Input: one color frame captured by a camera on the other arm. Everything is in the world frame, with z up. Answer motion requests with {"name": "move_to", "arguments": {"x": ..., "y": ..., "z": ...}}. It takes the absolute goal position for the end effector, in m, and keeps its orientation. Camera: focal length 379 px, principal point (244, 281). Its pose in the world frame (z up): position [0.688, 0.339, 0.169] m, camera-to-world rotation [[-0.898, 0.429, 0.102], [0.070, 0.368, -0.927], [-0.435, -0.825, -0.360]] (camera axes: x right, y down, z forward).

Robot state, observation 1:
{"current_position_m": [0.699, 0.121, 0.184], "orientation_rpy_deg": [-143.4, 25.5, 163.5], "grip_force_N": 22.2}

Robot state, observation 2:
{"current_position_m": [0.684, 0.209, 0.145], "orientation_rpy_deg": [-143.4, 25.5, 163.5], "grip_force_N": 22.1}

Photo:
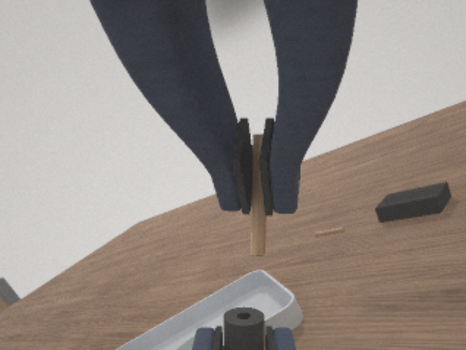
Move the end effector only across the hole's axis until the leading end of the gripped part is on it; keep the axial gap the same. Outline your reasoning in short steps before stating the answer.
Now at [0.684, 0.209, 0.145]
Move by [0.005, 0.003, 0.002]
x: 0.684 + 0.005 = 0.689
y: 0.209 + 0.003 = 0.212
z: 0.145 + 0.002 = 0.147
Answer: {"name": "move_to", "arguments": {"x": 0.689, "y": 0.212, "z": 0.147}}
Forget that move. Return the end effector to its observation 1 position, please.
{"name": "move_to", "arguments": {"x": 0.699, "y": 0.121, "z": 0.184}}
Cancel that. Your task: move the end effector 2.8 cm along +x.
{"name": "move_to", "arguments": {"x": 0.712, "y": 0.209, "z": 0.145}}
